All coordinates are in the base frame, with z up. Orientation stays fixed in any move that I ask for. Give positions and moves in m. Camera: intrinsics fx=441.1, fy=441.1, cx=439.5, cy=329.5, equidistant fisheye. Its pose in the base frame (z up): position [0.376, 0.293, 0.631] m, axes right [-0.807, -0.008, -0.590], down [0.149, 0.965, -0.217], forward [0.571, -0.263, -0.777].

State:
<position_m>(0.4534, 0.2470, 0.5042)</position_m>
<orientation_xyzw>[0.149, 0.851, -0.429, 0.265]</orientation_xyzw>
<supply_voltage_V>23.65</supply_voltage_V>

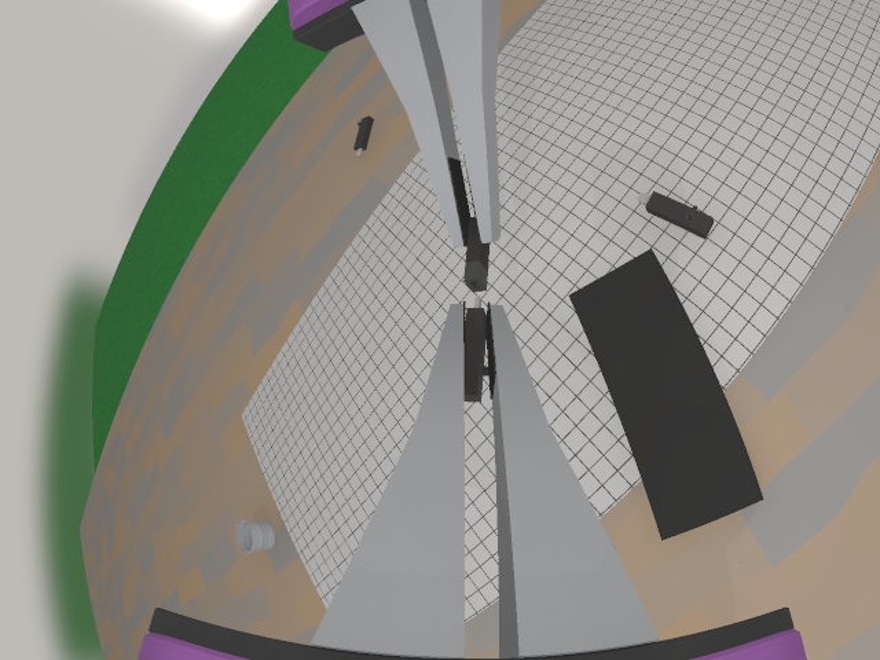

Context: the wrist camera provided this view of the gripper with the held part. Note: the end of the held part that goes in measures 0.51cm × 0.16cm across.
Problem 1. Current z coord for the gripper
0.5042
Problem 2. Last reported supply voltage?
23.65 V
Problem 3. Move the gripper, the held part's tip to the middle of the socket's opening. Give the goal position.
(0.4552, 0.2417, 0.5034)
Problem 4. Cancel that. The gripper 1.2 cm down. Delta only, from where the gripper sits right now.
(0.0000, 0.0000, -0.0120)
